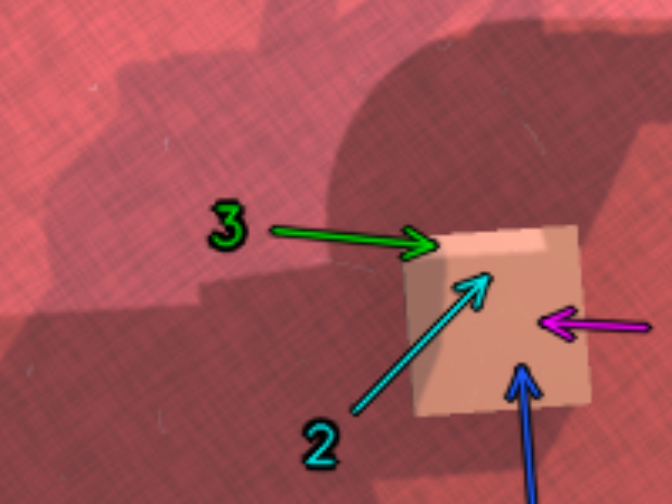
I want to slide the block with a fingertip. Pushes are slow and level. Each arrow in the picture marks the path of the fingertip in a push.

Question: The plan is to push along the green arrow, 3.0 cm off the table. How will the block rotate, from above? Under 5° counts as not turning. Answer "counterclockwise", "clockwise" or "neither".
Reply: clockwise
